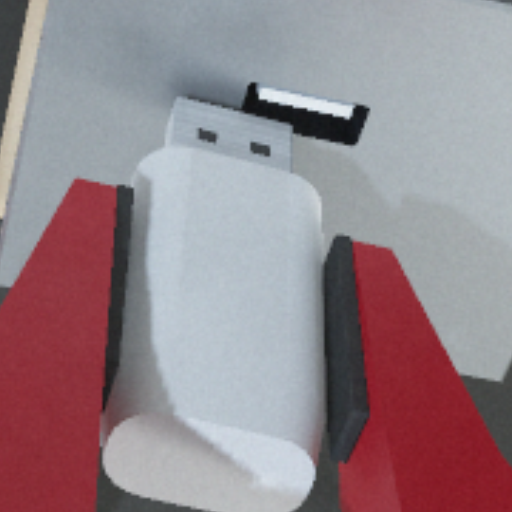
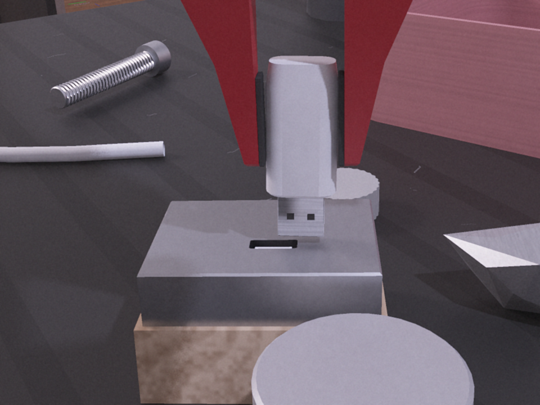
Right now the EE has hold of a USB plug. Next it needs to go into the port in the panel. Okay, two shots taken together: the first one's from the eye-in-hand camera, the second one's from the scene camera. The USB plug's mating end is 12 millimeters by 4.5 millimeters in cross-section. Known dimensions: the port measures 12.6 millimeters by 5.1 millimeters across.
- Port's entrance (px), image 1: [303, 114]
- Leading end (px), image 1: [229, 127]
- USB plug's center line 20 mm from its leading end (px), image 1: [221, 253]
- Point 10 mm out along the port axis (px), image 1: [307, 173]
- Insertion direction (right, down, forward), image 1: [0.00, -0.62, 0.78]
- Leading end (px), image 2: [300, 233]
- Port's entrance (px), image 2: [273, 244]
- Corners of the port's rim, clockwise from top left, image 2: [250, 240], [297, 239], [297, 248], [248, 248]
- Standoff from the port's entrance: 2.2 mm
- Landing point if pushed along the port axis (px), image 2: [301, 240]
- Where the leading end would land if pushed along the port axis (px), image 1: [229, 115]
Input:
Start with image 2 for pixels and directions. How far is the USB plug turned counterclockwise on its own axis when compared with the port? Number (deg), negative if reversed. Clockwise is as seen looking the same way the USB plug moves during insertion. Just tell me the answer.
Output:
-1
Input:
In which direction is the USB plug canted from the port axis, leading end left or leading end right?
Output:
Left
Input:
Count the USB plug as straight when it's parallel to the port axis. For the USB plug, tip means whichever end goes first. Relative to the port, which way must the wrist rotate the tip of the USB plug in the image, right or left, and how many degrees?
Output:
Right, 2 degrees
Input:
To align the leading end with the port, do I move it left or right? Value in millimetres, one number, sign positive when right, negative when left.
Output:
-7.3
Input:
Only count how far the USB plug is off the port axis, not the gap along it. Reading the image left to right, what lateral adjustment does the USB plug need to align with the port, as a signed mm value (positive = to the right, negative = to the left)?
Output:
-7.3 mm
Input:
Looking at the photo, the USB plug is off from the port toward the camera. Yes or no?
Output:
No
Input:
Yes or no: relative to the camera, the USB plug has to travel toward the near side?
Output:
Yes
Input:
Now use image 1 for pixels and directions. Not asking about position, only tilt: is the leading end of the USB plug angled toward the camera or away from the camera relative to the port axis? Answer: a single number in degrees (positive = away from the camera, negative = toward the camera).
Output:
0
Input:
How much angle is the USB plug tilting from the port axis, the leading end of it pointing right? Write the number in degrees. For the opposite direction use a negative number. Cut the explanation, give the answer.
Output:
2
